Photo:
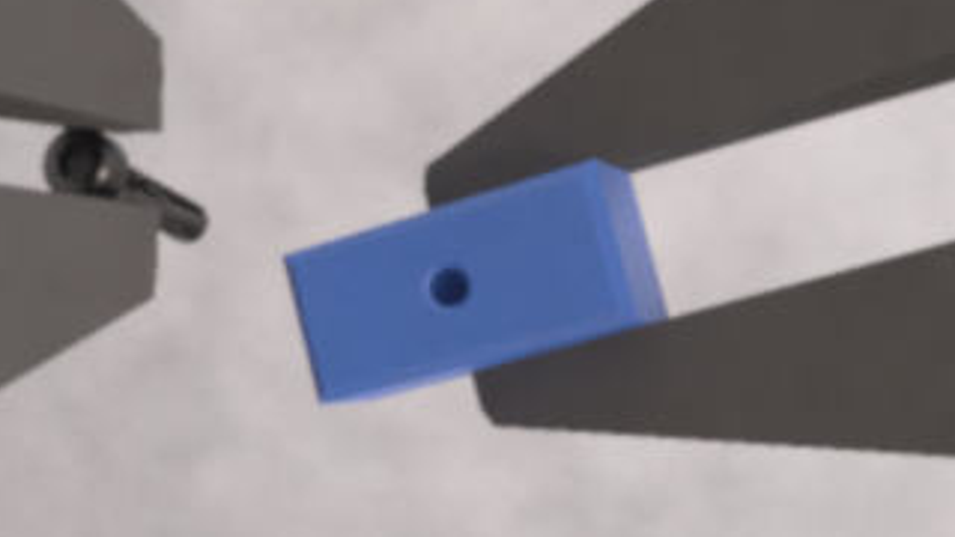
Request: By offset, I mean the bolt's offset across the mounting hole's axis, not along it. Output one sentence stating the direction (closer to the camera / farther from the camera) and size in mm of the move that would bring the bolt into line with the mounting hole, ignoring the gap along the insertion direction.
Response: Move it 5.1 mm closer to the camera.
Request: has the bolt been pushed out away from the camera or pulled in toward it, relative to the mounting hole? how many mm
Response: pushed out away from the camera, 5.1 mm
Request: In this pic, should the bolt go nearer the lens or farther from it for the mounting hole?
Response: Nearer
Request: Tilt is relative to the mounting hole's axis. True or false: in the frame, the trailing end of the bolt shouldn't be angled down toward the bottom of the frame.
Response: False
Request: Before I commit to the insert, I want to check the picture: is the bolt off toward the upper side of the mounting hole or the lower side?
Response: It's off toward the upper side in the picture.
